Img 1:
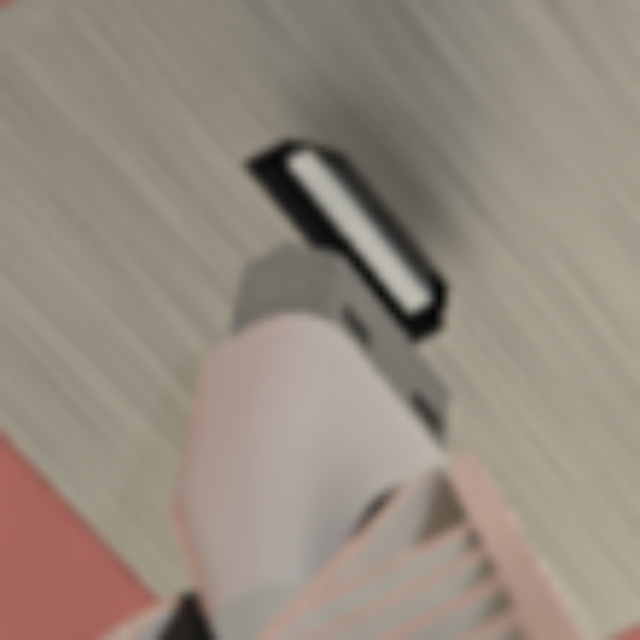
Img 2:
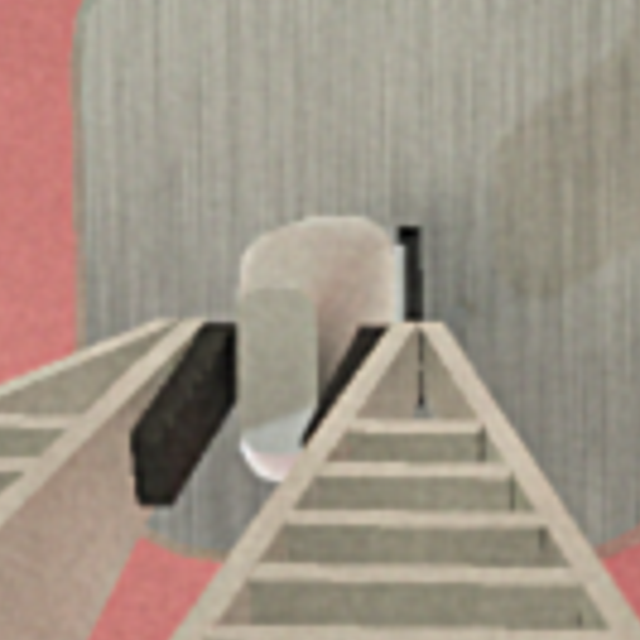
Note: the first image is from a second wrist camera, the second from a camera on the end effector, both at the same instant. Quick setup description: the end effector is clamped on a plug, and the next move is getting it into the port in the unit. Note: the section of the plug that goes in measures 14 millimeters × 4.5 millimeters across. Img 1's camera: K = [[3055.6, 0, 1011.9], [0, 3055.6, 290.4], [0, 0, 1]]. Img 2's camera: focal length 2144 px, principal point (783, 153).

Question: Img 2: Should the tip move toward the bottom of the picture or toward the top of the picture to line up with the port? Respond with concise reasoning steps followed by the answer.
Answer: Tip at (368, 315), port at (391, 316)
Gap along the axis ≈ 8.2 mm
Pushed straight in, it lands at (391, 301)
Its miss has a component of 14.3 px toward the top of the picture
Scale that way ≈ 12.6 px/mm
Offset = 14.3 / 12.6 = 1.1 mm
Answer: Down
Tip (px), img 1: (360, 340)
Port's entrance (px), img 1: (359, 240)
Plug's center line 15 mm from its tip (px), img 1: (335, 518)
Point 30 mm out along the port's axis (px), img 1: (308, 593)
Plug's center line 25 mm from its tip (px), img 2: (281, 368)
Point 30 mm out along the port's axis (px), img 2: (294, 378)
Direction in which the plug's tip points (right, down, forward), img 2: [0.03, -0.06, 1.00]
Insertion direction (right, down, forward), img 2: [0.03, -0.06, 1.00]
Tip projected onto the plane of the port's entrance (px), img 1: (372, 255)
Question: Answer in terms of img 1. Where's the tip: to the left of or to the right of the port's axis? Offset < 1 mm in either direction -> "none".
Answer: none
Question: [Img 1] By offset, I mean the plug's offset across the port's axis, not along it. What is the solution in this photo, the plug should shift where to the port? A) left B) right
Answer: A
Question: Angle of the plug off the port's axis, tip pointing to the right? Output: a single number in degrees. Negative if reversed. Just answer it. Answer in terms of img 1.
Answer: 0
